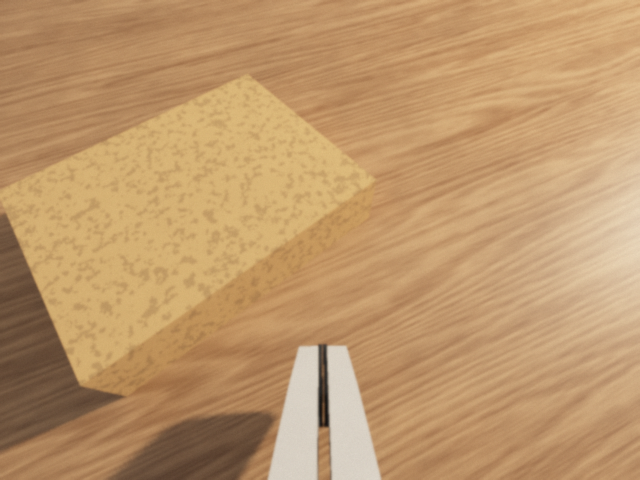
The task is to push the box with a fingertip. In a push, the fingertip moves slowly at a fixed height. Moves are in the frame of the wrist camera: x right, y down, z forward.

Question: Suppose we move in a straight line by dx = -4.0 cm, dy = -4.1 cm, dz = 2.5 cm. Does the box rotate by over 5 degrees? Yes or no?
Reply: No
